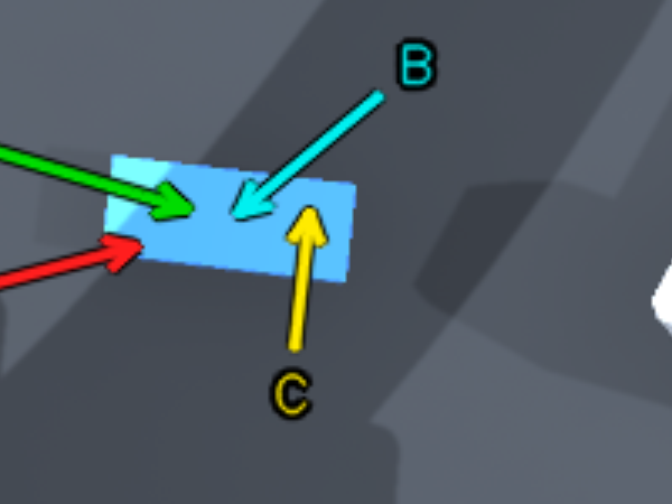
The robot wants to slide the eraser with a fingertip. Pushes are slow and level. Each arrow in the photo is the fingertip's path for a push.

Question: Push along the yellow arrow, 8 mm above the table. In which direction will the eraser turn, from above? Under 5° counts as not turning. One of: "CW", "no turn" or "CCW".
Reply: CCW
